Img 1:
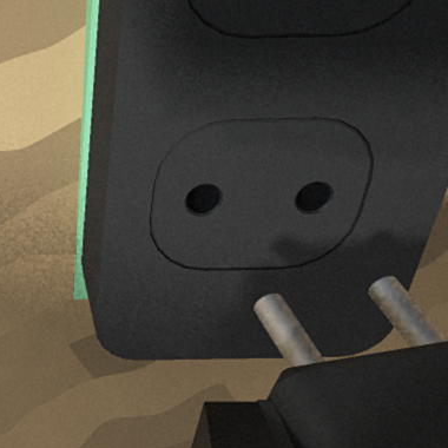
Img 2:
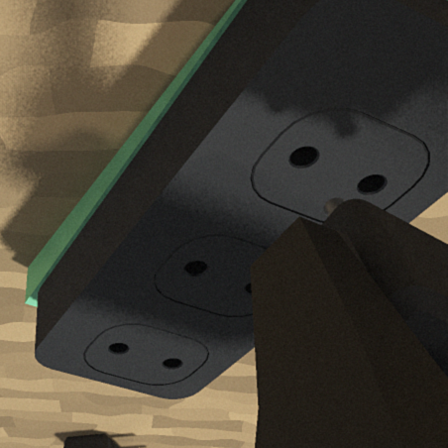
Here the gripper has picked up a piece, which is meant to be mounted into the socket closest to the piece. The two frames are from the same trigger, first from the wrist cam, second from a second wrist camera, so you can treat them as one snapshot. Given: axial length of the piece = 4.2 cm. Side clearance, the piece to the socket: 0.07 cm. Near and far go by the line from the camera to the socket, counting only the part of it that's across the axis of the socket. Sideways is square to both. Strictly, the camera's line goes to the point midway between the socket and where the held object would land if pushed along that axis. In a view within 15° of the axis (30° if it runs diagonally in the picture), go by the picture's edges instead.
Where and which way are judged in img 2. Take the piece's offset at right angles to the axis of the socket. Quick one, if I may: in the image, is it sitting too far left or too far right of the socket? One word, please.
right
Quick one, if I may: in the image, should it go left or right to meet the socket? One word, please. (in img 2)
left
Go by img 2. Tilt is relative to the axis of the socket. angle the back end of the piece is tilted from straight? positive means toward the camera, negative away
+16°
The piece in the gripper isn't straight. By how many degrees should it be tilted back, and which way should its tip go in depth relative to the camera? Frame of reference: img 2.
16°, tip toward the camera
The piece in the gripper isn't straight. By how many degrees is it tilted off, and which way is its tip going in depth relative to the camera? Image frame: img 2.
16°, tip away from the camera
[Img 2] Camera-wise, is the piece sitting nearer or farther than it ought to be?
nearer
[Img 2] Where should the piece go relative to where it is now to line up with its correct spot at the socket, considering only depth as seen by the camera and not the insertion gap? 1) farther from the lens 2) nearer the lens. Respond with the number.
1
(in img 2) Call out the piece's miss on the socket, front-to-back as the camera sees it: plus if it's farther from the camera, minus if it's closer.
-5.1 mm
